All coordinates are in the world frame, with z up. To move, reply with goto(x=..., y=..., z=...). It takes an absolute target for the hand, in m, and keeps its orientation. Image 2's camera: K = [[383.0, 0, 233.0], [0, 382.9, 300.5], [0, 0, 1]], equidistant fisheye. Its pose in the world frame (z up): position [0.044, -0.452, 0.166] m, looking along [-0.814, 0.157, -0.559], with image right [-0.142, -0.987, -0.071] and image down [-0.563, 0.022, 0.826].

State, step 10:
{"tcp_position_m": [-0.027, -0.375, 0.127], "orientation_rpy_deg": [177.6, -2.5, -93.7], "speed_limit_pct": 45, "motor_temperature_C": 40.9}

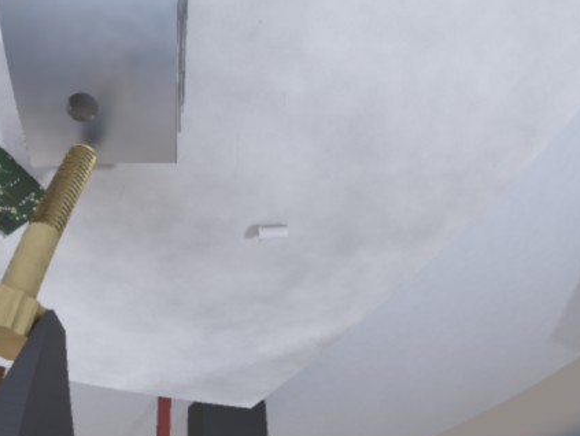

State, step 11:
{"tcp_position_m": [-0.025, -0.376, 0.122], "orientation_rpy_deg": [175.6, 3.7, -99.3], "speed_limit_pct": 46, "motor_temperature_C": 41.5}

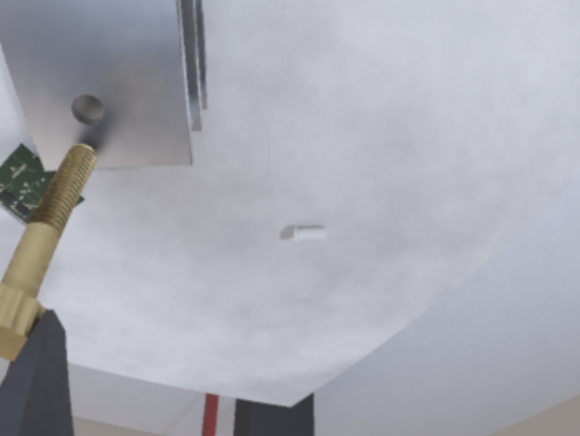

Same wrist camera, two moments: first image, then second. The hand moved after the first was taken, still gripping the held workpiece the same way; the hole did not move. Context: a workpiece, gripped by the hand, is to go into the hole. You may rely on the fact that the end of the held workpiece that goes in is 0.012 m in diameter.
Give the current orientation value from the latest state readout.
[175.6, 3.7, -99.3]
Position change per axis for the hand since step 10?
[0.002, -0.001, -0.005]
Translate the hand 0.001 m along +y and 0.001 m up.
goto(x=-0.025, y=-0.375, z=0.123)
